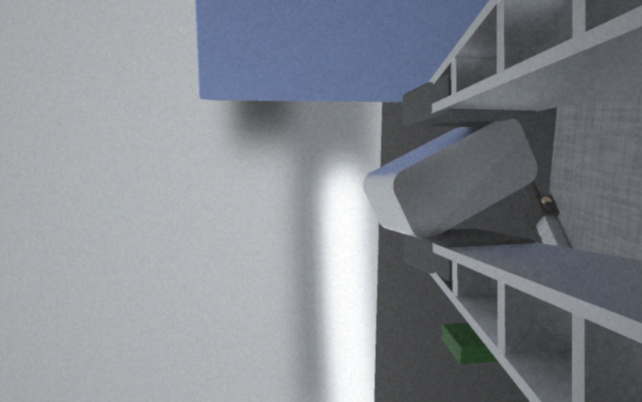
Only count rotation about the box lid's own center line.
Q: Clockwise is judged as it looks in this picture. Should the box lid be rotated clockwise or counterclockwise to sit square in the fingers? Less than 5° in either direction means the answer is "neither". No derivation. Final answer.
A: Clockwise
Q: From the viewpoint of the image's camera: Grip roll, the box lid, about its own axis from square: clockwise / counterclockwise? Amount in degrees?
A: Counterclockwise, 26°
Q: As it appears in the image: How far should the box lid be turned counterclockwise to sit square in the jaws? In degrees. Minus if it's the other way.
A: -26
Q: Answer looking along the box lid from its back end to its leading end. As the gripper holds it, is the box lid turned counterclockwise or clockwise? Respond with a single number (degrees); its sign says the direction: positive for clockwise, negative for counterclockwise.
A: -26
